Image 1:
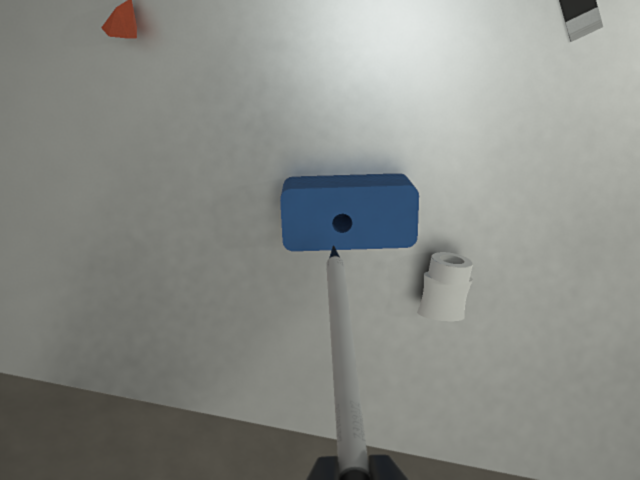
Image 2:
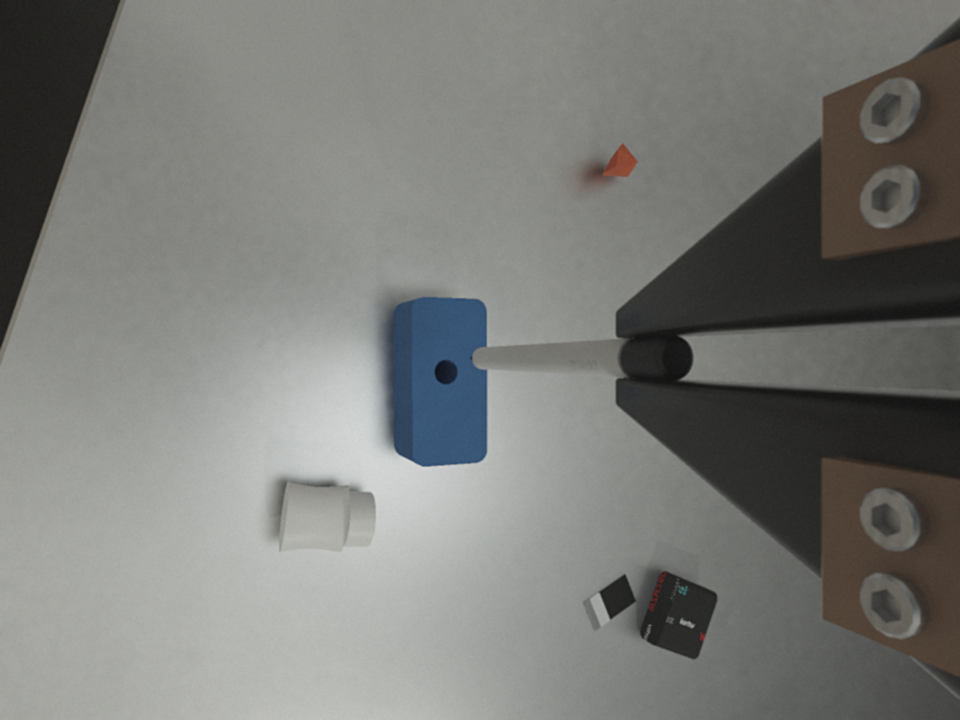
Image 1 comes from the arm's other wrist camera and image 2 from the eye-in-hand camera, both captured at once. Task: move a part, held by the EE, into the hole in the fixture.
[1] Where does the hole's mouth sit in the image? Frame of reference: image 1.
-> [342, 223]
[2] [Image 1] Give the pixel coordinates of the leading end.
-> [333, 246]
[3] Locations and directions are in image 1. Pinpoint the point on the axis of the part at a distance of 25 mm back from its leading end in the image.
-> [336, 275]
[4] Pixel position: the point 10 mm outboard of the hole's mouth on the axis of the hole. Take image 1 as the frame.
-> [343, 229]
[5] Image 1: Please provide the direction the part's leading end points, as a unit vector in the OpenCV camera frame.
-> [-0.02, -0.46, 0.89]
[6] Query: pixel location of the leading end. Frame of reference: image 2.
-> [470, 358]
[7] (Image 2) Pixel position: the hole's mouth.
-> [446, 372]
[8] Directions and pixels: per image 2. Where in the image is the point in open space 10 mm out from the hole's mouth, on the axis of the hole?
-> [455, 372]
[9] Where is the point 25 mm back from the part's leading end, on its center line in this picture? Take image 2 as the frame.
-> [490, 358]
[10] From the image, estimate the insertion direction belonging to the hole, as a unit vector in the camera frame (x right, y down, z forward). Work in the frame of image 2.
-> [-0.39, 0.00, 0.92]
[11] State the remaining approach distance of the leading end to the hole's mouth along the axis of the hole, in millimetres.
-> 28.9 mm
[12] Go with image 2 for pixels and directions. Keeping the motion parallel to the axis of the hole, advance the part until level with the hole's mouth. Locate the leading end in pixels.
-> [443, 358]
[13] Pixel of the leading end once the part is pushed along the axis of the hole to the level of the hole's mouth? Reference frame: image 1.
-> [331, 225]
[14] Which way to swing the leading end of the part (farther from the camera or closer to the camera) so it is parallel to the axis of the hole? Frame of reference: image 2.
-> closer
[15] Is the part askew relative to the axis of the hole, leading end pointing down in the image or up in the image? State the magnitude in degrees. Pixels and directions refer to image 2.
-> 0°
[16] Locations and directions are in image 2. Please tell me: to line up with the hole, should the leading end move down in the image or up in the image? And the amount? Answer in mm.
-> 5.6 mm down
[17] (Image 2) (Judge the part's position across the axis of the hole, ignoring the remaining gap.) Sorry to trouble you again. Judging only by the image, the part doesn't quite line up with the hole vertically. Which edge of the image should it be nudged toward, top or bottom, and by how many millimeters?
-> Bottom, 5.6 mm
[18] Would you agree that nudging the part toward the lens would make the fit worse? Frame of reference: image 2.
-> Yes
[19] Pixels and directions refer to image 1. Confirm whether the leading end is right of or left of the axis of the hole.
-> left
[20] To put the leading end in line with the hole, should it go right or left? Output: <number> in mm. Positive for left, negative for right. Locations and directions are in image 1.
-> -5.7
